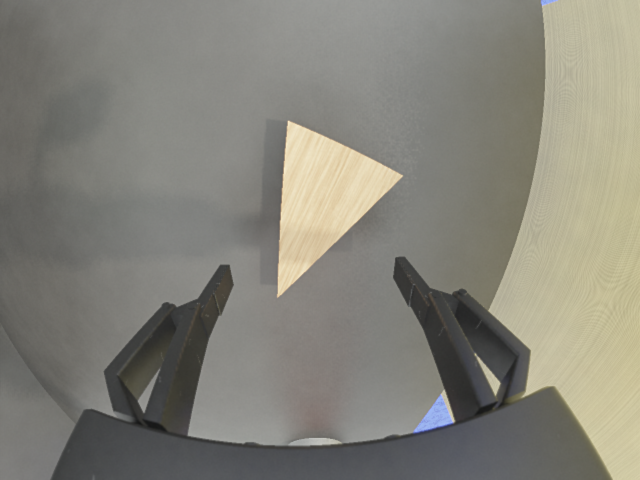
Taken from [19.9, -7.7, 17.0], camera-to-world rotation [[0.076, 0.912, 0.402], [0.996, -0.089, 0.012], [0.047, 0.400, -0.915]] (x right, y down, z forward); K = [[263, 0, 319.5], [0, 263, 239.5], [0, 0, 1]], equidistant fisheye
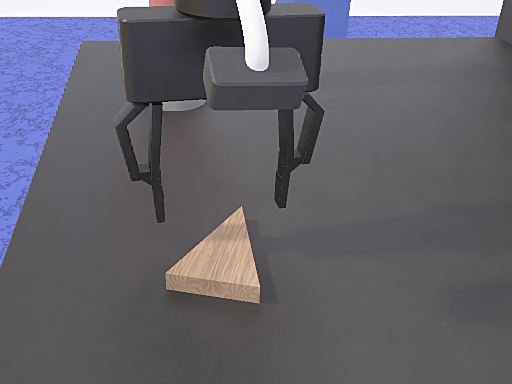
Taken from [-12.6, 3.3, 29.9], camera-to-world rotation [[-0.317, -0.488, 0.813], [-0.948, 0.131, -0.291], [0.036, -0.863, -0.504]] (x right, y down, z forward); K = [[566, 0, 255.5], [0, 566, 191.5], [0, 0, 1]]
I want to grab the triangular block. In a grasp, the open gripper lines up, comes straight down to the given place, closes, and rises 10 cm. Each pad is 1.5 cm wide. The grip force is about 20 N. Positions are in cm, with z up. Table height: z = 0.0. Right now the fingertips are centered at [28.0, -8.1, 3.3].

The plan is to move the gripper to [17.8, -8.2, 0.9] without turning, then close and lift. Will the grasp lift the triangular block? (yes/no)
no

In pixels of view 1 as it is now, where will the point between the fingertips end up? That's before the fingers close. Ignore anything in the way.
[295, 99]
